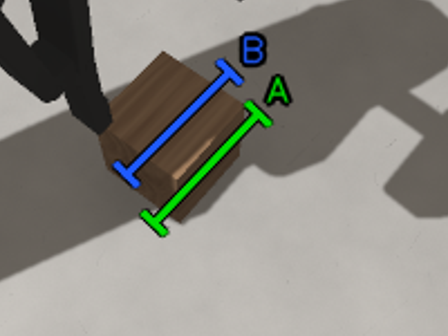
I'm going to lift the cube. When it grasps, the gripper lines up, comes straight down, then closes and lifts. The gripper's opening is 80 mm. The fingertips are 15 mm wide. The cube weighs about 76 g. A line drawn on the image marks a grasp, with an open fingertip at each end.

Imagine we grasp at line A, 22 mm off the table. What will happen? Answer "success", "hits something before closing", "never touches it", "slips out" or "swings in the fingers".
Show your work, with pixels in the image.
Open fingertips: (154, 223) and (258, 113)
Way in: clear.
The fingers overlap it by 29 mm from their tips.
Width at the pads: 50 mm
Once gripped, the pads press on it head-on.
Weight: about 76 g
Center of mass: (171, 139), 23 mm horizontally from the middle of where it's gripped
The pads can hold that.
Answer: success
